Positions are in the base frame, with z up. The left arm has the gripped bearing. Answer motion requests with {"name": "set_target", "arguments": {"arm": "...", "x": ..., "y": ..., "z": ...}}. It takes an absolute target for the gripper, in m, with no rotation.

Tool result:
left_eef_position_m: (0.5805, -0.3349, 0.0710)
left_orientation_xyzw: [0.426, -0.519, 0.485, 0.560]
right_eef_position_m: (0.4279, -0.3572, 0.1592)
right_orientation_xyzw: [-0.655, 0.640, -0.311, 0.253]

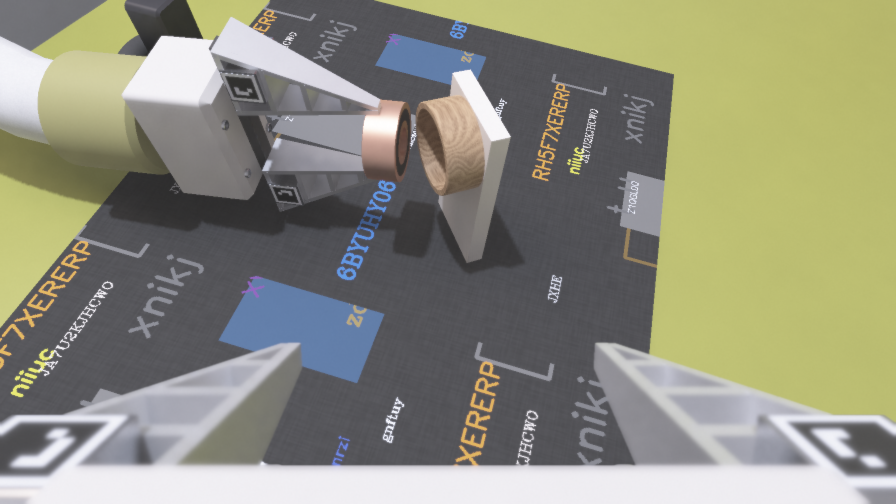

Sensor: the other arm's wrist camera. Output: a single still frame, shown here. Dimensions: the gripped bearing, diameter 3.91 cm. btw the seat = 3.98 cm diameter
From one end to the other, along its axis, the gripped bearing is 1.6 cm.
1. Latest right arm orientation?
[-0.655, 0.640, -0.311, 0.253]
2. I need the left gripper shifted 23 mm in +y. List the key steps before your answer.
Now at (0.5805, -0.3349, 0.0710)
Move by (0.0000, 0.0230, 0.0000)
x: 0.5805 + 0.0000 = 0.5805
y: -0.3349 + 0.0230 = -0.3119
z: 0.0710 + 0.0000 = 0.0710
Answer: {"name": "set_target", "arguments": {"arm": "left", "x": 0.5805, "y": -0.3119, "z": 0.0710}}
